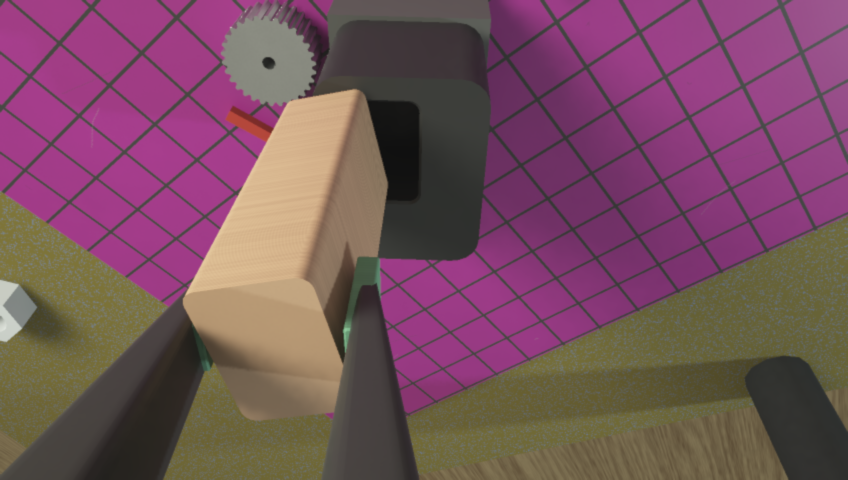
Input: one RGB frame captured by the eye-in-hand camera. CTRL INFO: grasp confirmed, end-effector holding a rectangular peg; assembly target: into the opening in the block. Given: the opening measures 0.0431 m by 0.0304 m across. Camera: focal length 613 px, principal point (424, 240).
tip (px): (338, 148)
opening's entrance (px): (378, 155)
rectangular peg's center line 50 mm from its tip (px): (316, 221)
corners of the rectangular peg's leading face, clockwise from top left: (283, 102), (363, 87), (389, 190), (316, 202)
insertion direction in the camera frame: [0.03, -0.63, 0.78]
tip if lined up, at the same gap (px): (378, 158)
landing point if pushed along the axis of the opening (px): (339, 145)
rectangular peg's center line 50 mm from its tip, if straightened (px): (316, 232)
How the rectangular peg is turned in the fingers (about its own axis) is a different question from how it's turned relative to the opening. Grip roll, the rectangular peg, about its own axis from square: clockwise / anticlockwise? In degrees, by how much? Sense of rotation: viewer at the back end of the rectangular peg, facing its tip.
anticlockwise, 12°
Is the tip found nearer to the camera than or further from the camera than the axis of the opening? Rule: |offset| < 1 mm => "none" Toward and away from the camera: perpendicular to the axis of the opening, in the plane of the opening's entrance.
none
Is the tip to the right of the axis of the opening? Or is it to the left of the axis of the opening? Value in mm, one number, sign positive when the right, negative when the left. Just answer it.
-15.0
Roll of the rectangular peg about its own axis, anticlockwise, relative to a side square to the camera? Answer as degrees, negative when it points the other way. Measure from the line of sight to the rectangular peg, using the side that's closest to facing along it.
+31
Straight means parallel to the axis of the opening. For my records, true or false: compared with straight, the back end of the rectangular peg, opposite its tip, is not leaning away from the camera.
True
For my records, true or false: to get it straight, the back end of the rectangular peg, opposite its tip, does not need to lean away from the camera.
False
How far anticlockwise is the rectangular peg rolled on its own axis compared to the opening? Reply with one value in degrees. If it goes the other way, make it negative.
+12
